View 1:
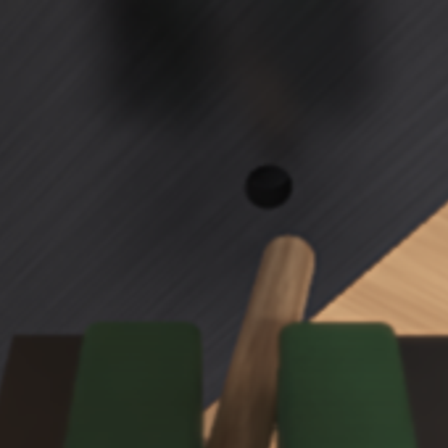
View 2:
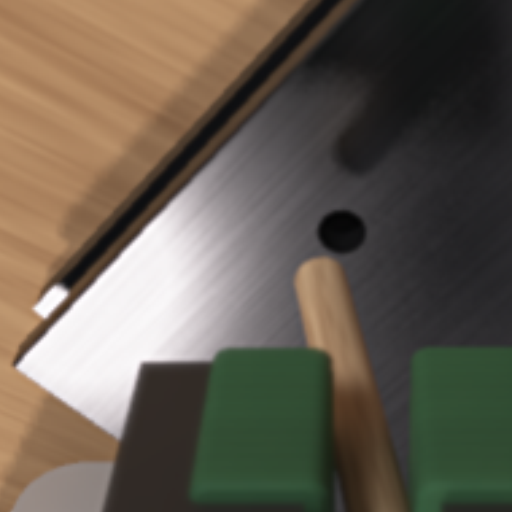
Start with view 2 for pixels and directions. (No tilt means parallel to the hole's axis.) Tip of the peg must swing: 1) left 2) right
2

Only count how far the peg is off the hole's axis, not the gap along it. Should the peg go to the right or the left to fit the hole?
It should go to the right.

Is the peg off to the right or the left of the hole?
It's off to the left.

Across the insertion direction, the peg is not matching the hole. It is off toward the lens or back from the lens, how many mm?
Toward the lens, 1.4 mm.

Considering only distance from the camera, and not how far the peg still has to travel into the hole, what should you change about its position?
Move it farther from the camera
